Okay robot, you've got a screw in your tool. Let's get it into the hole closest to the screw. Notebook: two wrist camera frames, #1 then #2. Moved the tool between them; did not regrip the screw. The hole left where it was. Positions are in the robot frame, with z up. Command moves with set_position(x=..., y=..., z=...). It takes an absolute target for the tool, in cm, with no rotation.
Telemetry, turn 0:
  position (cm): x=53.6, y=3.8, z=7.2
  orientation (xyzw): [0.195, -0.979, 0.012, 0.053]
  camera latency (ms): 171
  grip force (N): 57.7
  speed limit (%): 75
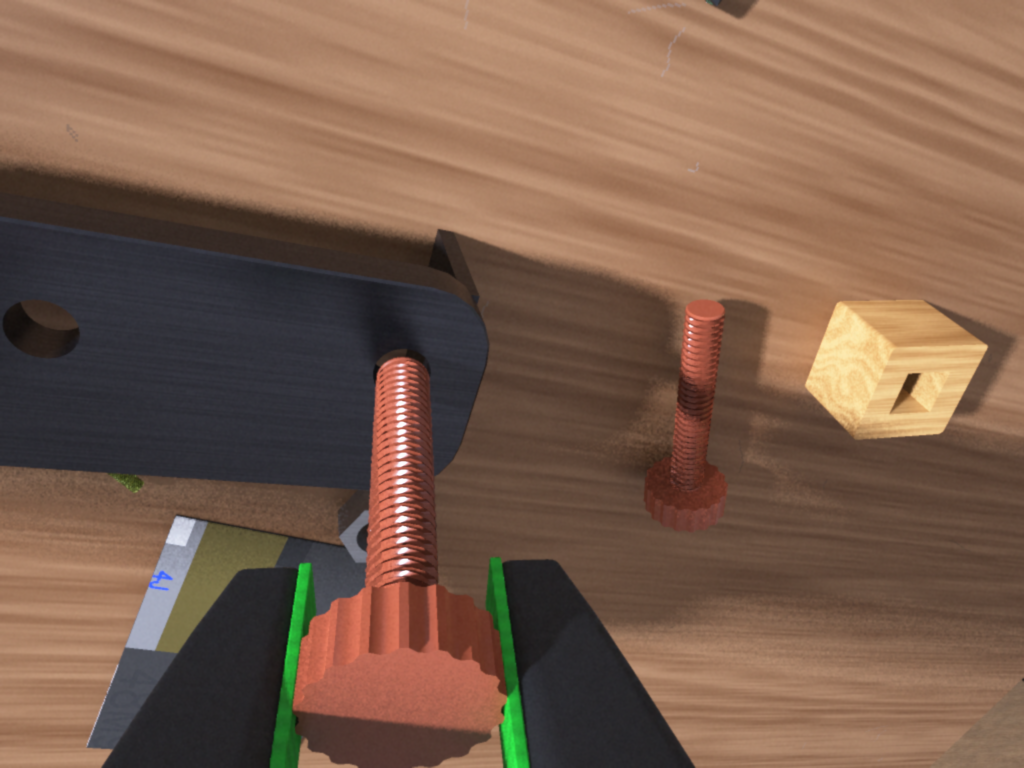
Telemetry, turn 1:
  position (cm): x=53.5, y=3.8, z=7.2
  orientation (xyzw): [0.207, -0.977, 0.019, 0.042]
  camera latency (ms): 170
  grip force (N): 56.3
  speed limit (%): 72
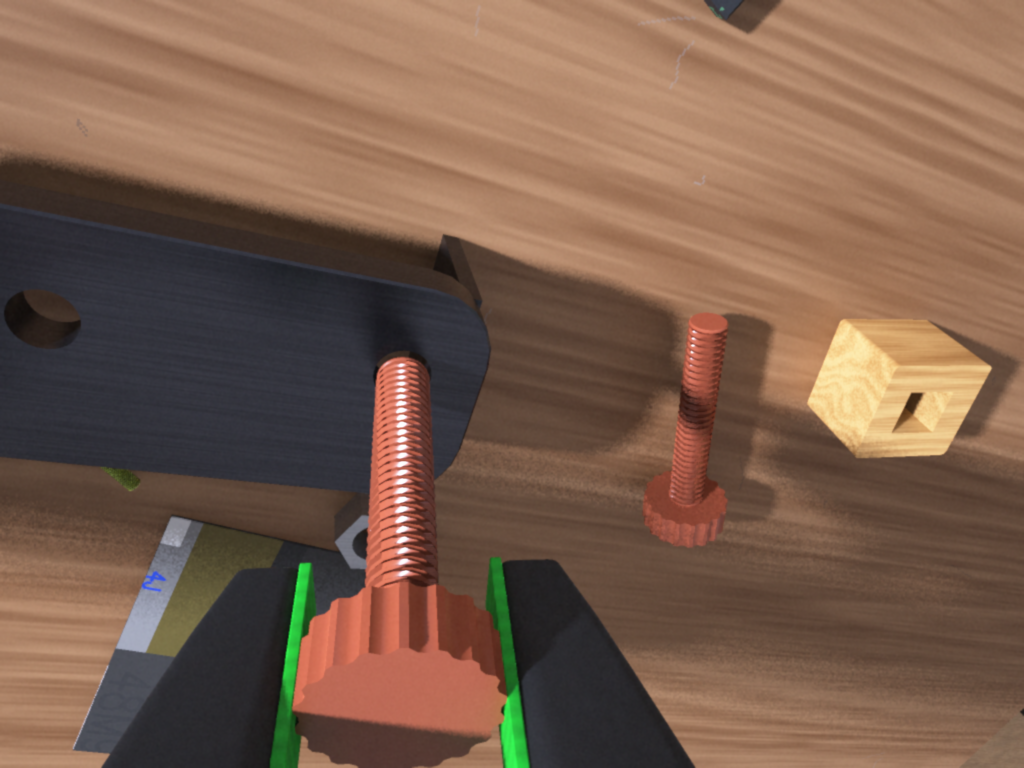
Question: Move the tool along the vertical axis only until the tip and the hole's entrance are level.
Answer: set_position(x=53.5, y=3.8, z=7.0)

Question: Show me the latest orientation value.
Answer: [0.207, -0.977, 0.019, 0.042]
